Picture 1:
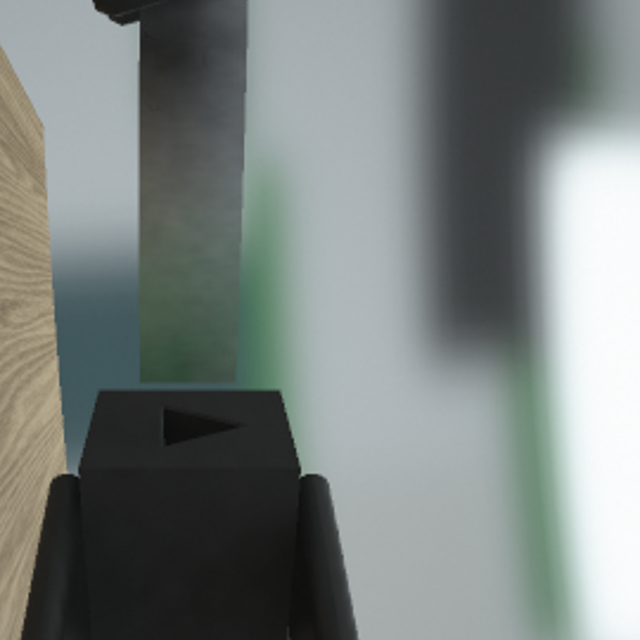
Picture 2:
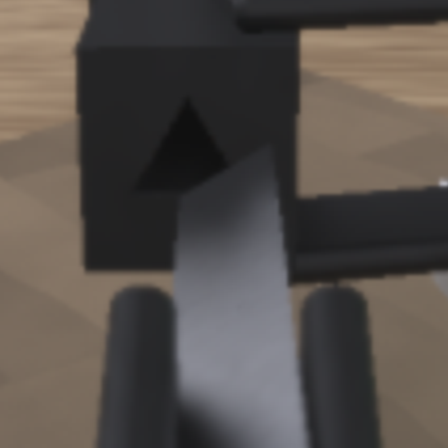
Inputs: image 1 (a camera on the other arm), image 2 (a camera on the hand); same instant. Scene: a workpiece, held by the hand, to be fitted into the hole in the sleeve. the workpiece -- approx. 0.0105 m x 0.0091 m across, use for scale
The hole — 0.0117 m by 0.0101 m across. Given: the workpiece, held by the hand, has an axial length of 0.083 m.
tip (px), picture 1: [187, 372]
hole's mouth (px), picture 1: [189, 424]
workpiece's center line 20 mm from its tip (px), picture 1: [190, 195]
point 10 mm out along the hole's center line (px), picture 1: [189, 348]
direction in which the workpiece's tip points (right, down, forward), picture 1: [-0.02, 0.90, 0.43]
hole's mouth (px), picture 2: [188, 162]
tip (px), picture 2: [241, 194]
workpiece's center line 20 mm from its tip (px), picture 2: [245, 273]
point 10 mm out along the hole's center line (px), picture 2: [185, 196]
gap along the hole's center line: 9.0 mm
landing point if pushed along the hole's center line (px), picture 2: [240, 164]
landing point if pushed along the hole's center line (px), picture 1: [187, 444]

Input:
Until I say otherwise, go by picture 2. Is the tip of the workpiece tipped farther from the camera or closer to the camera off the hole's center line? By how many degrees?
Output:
1° farther

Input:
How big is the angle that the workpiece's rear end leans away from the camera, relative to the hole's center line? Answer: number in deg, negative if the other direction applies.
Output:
-1

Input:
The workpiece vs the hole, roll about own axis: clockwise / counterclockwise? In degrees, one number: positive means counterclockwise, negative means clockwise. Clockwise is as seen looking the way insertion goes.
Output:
-29

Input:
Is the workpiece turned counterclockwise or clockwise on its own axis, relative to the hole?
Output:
clockwise

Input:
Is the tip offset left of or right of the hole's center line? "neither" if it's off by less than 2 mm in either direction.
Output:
right

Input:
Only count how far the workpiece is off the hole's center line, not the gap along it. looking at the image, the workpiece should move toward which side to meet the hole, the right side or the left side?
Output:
the left side

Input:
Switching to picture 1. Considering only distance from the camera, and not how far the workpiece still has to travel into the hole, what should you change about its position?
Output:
Move it farther from the camera

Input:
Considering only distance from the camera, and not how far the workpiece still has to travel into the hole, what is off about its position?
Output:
It is too close to the camera
